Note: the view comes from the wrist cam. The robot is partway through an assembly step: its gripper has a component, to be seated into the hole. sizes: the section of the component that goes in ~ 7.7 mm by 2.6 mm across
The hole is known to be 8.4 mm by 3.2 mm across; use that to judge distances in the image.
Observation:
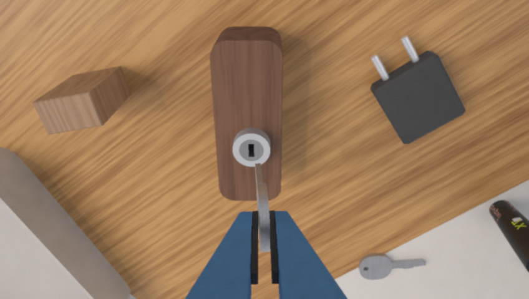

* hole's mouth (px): (251, 150)
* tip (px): (257, 167)
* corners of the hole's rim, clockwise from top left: (248, 143), (254, 143), (254, 157), (248, 157)
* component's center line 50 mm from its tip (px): (265, 235)
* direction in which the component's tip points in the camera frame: [-0.07, -0.47, 0.88]
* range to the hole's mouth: 21.9 cm
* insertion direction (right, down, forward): [0.02, -0.47, 0.88]
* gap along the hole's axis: 28.9 mm
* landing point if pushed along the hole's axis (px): (259, 140)
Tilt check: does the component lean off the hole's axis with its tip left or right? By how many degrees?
left, 5 degrees
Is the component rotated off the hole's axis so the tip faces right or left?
left
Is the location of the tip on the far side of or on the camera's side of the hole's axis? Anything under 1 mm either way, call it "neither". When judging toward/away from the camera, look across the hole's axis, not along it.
camera's side
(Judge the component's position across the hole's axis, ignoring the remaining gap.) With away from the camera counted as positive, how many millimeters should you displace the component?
6.8 mm
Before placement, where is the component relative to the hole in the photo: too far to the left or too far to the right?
It's too far to the right.
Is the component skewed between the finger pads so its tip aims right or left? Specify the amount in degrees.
left, 3 degrees
